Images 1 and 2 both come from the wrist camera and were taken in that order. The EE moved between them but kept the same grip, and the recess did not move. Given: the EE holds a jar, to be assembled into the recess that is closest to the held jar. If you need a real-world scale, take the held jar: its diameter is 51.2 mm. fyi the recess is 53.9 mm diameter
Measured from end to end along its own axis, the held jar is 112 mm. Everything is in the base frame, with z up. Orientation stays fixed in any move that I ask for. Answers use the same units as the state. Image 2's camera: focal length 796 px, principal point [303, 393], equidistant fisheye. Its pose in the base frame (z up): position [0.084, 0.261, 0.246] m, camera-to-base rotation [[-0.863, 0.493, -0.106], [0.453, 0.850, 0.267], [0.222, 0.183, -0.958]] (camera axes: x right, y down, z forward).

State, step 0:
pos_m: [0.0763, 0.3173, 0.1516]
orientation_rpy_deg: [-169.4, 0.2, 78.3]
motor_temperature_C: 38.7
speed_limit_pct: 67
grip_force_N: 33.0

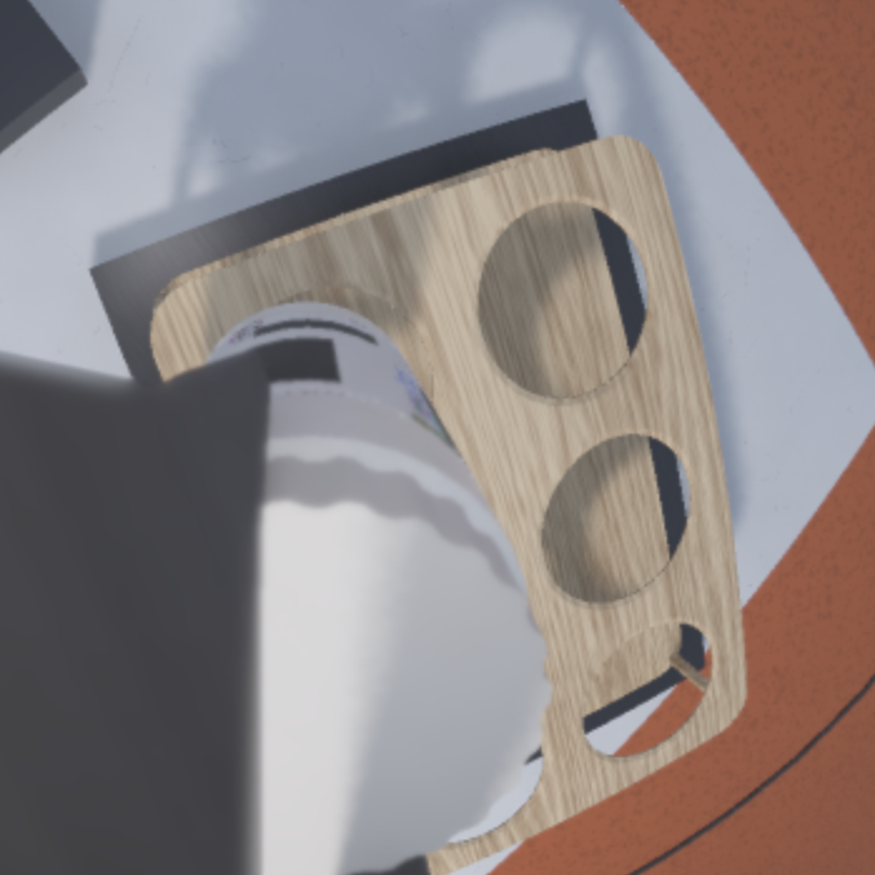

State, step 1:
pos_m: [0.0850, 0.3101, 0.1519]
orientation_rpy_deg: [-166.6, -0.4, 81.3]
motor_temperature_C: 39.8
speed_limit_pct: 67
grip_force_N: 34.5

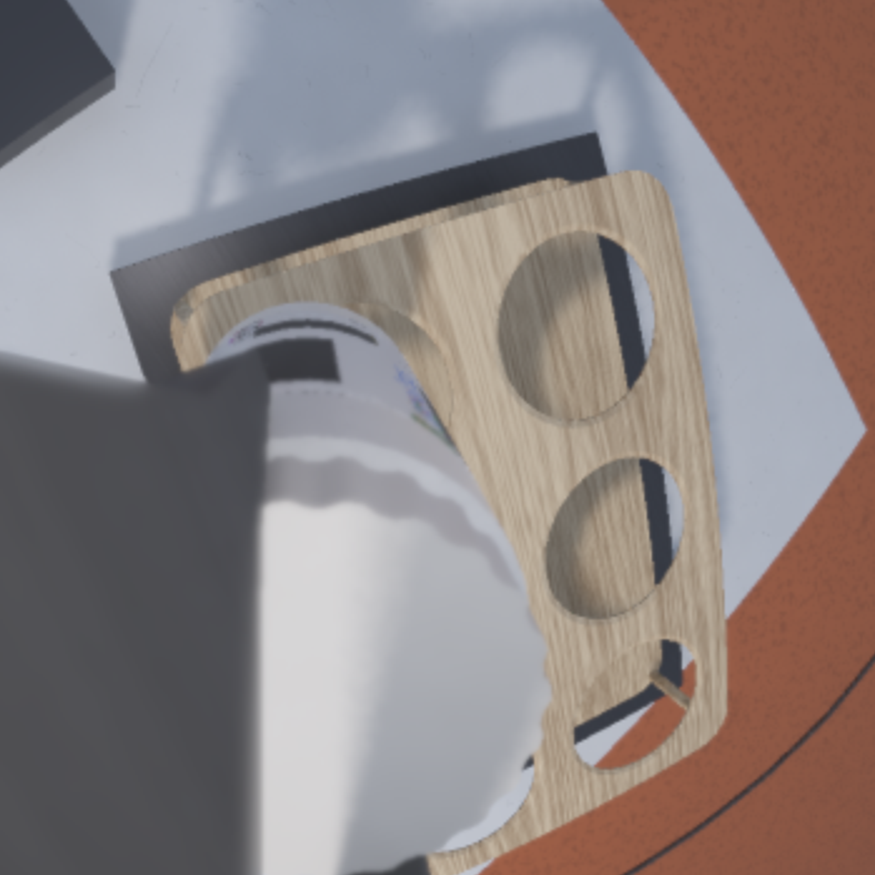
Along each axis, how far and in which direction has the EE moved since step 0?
[0.0087, -0.0072, 0.0003]
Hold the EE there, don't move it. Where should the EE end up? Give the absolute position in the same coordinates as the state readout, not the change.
[0.0850, 0.3101, 0.1519]
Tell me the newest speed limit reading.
67%
